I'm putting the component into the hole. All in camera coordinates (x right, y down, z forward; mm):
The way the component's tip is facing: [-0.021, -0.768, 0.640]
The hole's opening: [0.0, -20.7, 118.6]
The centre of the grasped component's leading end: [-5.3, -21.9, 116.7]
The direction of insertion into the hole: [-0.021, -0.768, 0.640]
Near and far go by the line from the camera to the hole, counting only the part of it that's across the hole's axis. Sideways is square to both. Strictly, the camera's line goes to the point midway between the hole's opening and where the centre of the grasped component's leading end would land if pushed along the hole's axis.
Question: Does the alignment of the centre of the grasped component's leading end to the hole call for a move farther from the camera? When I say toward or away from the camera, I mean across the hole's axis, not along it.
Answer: Yes
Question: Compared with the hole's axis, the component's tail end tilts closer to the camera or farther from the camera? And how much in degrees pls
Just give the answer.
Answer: 0°
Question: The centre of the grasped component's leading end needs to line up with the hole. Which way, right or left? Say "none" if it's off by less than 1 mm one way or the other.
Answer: Right
